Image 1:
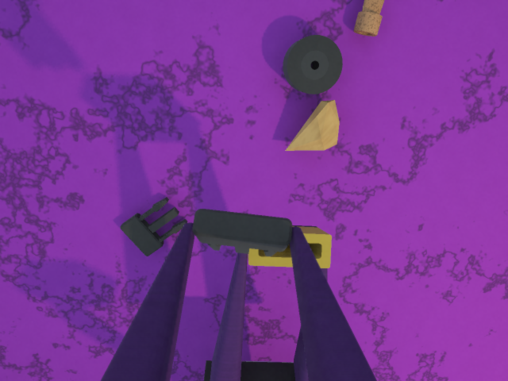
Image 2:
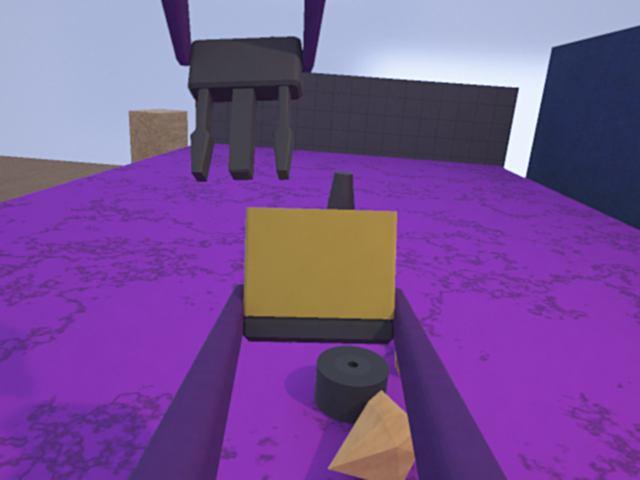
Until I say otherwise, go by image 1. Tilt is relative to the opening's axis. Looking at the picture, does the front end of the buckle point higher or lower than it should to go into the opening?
lower

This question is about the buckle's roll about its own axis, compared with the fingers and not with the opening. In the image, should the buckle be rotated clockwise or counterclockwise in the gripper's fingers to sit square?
counterclockwise

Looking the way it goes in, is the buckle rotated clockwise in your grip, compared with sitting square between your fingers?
Yes

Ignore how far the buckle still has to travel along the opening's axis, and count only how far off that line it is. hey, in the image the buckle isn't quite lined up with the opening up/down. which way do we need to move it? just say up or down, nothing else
down

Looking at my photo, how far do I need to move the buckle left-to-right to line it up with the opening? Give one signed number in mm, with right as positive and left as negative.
+22.1 mm

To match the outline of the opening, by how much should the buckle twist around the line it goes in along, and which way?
Anticlockwise, 4°.
